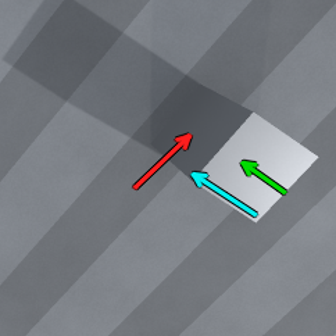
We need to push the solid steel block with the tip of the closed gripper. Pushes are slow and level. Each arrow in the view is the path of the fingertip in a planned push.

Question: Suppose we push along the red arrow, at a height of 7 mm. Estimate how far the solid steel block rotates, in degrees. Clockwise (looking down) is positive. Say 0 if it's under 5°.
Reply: 40
